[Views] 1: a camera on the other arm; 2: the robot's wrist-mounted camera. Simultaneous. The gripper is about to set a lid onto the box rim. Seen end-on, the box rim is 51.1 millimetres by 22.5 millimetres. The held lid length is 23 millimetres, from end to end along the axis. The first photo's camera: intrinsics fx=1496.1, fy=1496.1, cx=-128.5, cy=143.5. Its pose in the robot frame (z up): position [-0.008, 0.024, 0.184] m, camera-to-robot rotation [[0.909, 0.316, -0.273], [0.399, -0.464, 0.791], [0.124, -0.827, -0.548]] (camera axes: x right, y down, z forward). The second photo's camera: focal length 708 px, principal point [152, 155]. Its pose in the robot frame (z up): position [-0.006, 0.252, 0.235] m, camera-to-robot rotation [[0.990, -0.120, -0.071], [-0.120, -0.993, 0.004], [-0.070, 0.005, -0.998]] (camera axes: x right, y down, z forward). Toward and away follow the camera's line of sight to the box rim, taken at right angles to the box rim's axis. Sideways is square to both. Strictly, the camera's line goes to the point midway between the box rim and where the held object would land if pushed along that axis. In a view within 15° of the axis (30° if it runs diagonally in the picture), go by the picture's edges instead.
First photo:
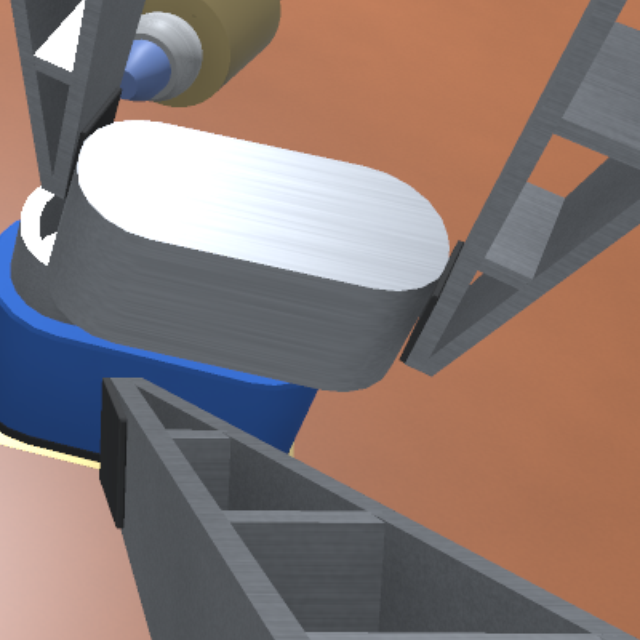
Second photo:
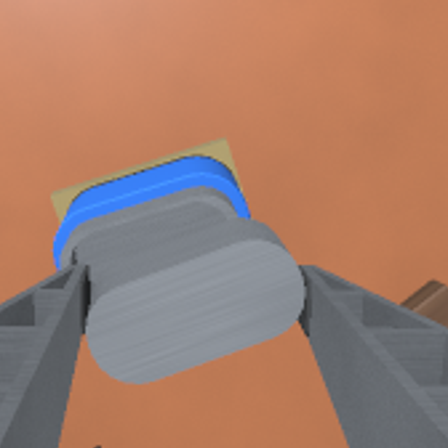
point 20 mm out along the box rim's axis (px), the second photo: [149, 276]
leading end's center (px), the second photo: [189, 282]
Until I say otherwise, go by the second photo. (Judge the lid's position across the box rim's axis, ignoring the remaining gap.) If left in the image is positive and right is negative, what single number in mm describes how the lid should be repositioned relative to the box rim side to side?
+10 mm
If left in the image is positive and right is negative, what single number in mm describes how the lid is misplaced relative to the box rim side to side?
-10 mm
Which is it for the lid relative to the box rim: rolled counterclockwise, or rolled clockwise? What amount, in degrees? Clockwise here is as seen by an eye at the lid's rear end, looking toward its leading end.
3° counterclockwise
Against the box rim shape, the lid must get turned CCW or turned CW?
CW
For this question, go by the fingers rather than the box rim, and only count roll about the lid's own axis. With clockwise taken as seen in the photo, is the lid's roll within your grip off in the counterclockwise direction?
Yes
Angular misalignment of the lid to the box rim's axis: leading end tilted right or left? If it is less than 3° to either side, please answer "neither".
neither
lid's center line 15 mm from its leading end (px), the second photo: [193, 301]
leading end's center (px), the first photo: [218, 305]
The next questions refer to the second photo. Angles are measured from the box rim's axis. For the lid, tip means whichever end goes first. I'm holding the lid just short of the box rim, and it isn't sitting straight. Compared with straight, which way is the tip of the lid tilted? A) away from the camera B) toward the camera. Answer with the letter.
A
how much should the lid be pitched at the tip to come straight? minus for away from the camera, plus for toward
+2°
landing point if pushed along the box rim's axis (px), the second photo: [189, 280]
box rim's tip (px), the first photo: [176, 249]
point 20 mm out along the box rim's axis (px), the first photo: [205, 160]
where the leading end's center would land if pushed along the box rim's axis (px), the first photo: [216, 310]
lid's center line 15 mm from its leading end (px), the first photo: [246, 238]
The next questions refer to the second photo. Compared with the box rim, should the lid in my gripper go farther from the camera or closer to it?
It should go closer to the camera.
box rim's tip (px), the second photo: [151, 251]
